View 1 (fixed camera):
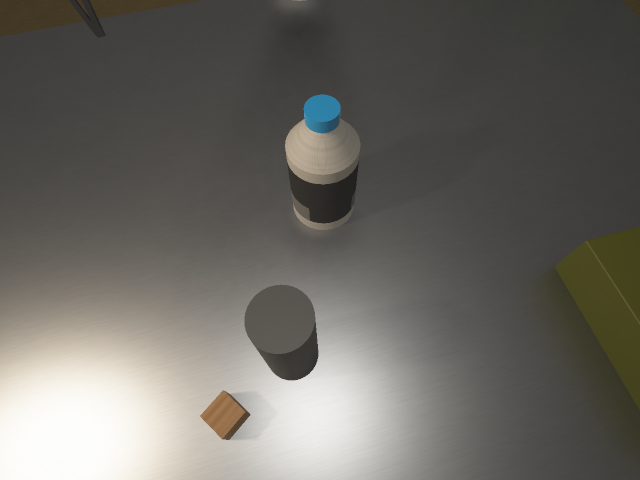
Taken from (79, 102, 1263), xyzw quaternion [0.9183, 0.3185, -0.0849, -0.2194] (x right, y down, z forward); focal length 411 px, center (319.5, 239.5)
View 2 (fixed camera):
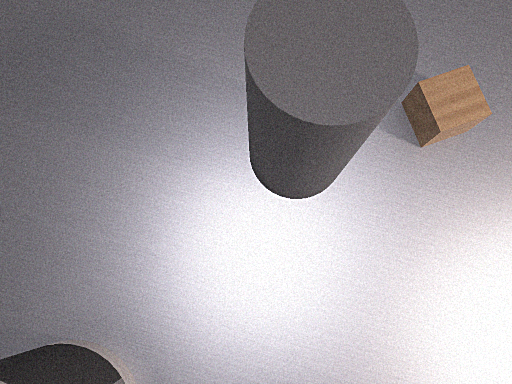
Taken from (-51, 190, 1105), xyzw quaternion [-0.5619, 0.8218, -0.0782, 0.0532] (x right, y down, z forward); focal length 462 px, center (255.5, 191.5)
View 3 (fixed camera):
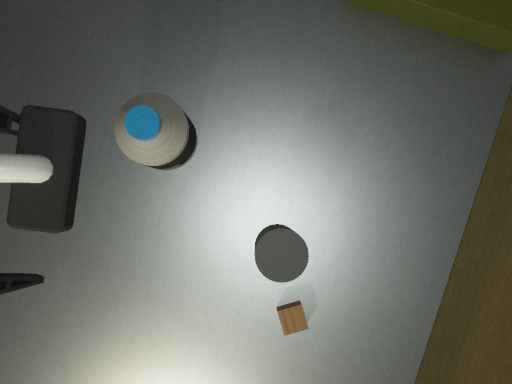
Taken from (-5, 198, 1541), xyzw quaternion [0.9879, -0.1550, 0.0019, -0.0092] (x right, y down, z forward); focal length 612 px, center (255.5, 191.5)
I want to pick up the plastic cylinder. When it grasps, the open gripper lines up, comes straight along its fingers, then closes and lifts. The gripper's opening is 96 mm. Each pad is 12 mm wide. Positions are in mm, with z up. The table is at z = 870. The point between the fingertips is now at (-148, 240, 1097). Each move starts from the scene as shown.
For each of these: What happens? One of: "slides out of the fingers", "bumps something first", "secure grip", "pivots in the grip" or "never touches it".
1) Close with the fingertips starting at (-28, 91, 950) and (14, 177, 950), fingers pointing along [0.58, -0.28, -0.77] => secure grip
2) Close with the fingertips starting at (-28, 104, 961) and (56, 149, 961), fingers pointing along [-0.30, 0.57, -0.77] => slides out of the fingers
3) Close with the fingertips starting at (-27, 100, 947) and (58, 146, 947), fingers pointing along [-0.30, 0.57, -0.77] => slides out of the fingers
